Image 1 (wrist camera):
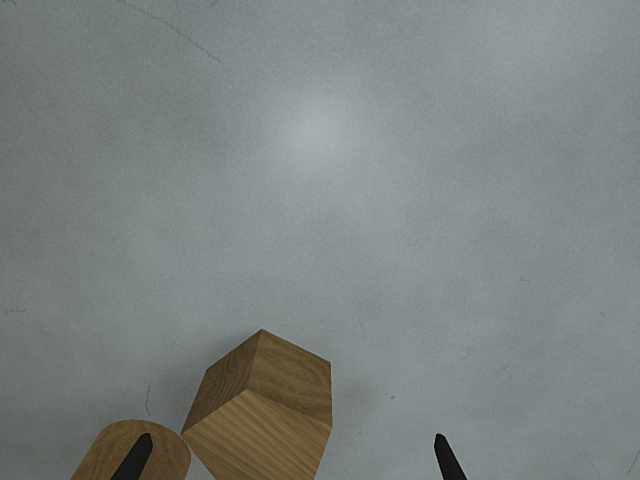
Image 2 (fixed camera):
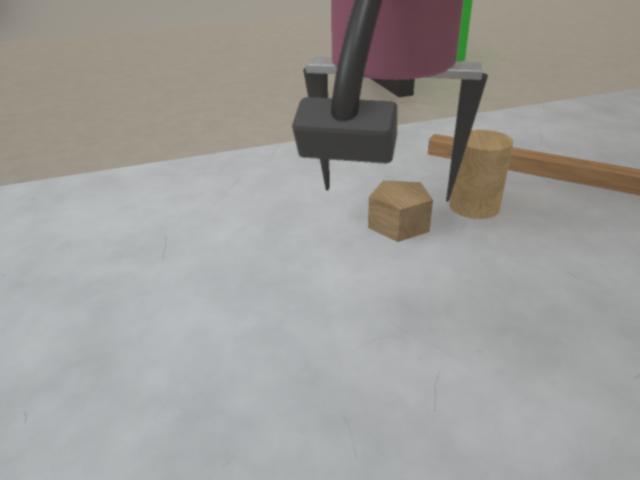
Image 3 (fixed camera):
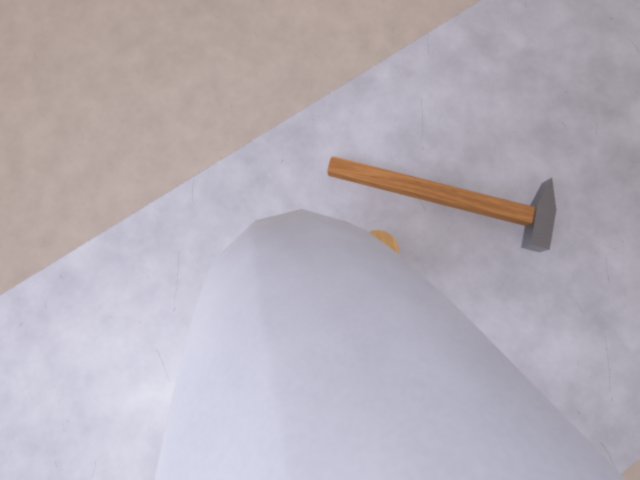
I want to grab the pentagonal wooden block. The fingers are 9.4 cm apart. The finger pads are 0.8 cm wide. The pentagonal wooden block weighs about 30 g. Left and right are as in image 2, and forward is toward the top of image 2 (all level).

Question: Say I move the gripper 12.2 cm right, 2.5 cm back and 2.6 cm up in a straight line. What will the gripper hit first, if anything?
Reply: Nothing
